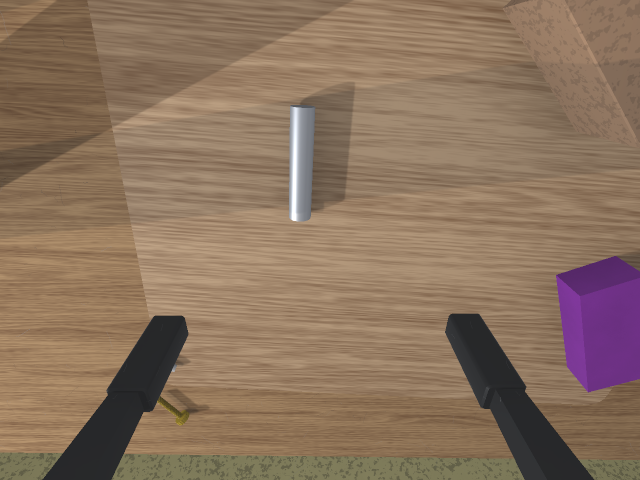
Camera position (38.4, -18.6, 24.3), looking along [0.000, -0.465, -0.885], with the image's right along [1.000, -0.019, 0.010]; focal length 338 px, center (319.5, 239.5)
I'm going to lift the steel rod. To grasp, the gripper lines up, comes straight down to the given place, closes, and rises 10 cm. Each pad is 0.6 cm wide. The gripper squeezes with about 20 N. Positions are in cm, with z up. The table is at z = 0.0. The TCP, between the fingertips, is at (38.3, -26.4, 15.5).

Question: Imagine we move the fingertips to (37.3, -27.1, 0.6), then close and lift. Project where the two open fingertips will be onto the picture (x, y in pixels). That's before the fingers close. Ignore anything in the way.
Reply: (244, 193) and (362, 192)

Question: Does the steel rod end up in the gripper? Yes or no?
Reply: Yes

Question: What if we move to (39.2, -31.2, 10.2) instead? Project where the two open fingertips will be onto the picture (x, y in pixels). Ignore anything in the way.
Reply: (255, 325) and (416, 324)

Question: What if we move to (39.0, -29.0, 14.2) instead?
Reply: (229, 352) and (443, 351)
